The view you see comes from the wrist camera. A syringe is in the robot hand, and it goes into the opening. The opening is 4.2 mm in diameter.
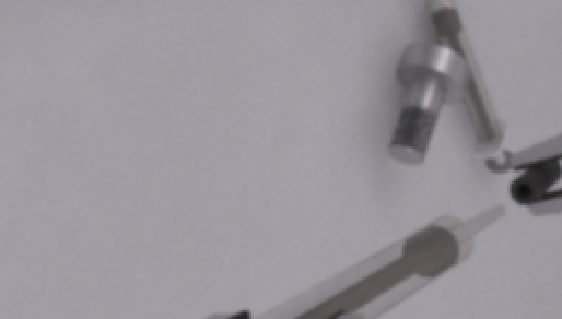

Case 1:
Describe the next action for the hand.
Swing the syringe's tail end 6 degrees to the right, pivoting on its leading end. Move the syringe 0.09 cm to the right and 0.05 cm toward the top of the picture. Then slide it straight in.

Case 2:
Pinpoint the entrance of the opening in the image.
(523, 191)

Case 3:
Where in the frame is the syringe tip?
(500, 209)

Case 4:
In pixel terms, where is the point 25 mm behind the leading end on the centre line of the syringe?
(451, 239)

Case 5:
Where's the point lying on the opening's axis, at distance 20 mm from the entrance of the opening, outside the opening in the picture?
(498, 211)

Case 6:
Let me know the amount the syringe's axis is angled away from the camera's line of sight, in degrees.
28 degrees

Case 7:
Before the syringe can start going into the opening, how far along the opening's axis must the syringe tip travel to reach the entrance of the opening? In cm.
1.64 cm

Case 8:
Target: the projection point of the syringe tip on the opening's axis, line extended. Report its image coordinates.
(503, 207)

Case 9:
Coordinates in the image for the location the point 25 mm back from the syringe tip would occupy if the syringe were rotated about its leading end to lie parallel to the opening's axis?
(463, 239)

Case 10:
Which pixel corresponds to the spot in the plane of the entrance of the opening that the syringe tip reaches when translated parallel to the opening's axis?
(520, 193)
